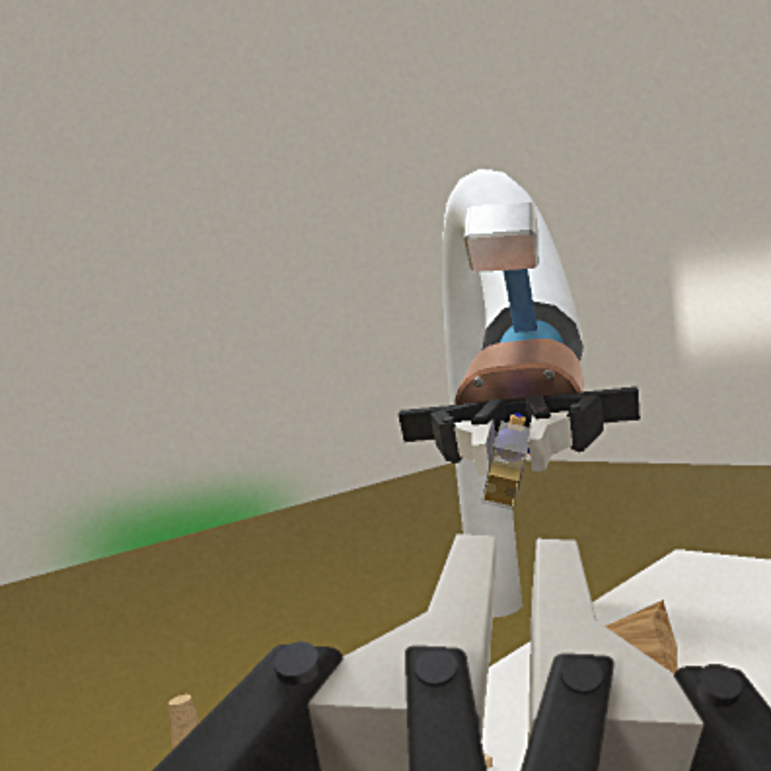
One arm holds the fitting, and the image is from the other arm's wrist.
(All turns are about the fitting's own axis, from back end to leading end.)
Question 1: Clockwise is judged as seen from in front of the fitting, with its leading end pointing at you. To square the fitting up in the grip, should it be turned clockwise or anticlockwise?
Anticlockwise
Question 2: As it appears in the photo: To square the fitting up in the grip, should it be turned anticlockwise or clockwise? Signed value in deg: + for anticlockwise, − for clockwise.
19.8
